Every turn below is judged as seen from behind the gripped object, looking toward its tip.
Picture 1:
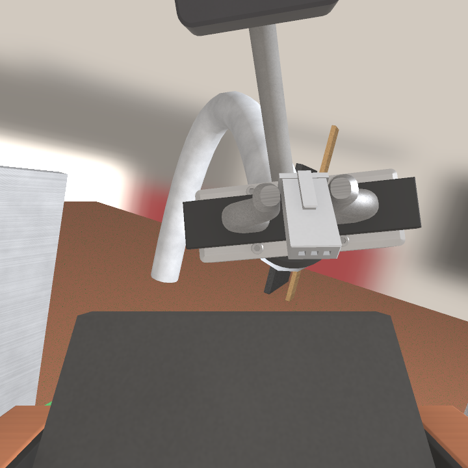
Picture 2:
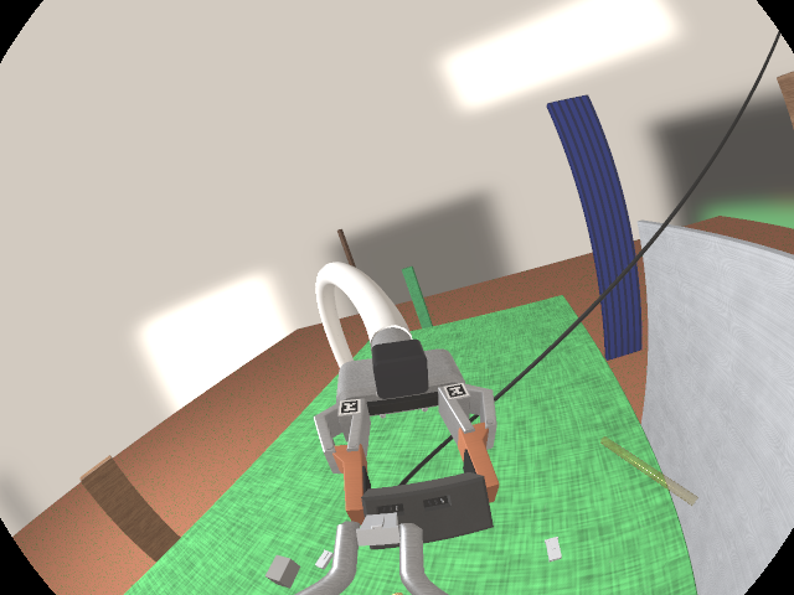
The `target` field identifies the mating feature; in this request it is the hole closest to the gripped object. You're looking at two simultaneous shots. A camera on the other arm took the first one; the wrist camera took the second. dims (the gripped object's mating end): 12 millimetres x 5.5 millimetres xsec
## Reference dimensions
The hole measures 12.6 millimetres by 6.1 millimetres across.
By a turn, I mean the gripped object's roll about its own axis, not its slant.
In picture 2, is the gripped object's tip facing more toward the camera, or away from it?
Away
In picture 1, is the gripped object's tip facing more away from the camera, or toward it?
Toward
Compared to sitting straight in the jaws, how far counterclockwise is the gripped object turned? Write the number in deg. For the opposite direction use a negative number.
7
